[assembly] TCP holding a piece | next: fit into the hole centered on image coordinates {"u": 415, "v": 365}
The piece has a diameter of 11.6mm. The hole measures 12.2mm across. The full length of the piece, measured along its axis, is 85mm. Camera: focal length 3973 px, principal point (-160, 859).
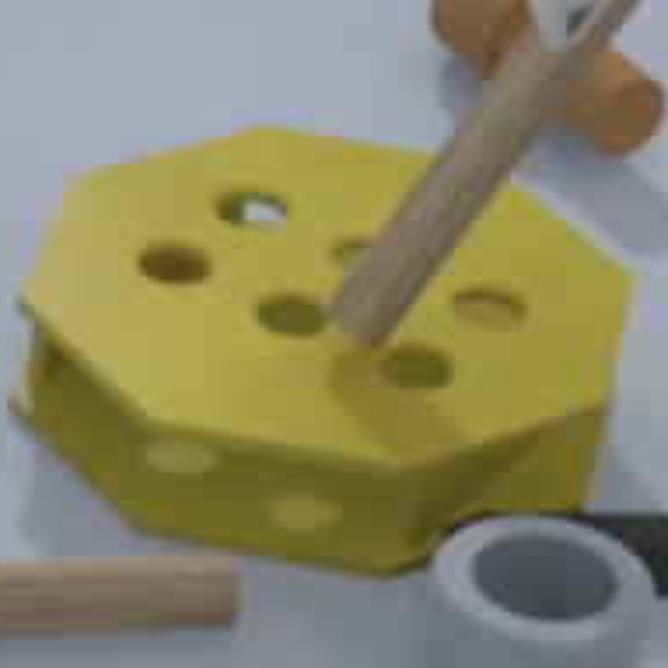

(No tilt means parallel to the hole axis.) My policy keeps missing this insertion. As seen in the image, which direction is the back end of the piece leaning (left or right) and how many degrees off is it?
Right, 27 degrees

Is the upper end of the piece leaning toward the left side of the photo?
No

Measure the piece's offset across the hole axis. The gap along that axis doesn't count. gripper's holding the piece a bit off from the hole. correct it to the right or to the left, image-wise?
to the right

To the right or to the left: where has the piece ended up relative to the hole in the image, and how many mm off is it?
To the left, 11 mm

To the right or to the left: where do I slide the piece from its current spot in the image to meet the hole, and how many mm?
To the right, 11 mm

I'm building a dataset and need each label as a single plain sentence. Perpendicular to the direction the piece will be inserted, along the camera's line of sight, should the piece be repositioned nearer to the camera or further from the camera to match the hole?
It should be repositioned nearer to the camera.

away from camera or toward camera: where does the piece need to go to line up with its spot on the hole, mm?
toward camera, 2 mm

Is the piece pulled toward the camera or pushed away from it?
pushed

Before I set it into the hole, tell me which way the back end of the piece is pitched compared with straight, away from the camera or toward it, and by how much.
Away from the camera by 16°
